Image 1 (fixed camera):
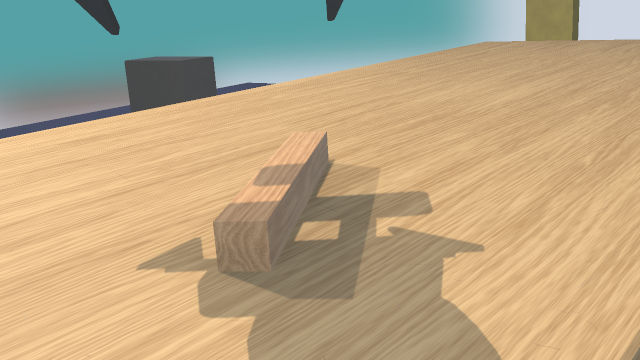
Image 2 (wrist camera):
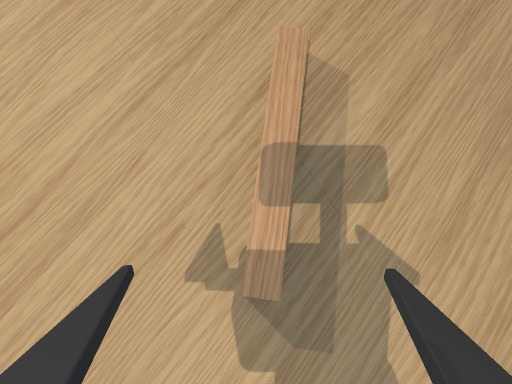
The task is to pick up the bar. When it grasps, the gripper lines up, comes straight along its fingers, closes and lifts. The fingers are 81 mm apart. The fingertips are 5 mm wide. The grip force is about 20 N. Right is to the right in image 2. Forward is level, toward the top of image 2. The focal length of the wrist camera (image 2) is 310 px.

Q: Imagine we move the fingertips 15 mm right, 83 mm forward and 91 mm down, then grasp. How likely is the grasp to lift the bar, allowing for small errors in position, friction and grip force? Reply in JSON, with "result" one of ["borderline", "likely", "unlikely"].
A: {"result": "likely"}

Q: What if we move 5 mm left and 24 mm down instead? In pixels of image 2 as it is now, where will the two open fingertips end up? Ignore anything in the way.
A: [143, 271] and [348, 274]

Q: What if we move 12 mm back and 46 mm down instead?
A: [169, 300] and [347, 302]

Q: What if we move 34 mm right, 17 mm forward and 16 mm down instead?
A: [240, 224] and [450, 227]

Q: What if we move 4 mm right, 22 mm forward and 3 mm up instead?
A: [147, 201] and [391, 203]

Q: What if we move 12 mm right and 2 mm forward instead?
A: [171, 262] and [422, 266]

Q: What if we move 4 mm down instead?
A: [136, 270] and [378, 273]

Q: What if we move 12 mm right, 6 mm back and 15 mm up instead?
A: [152, 290] and [453, 294]
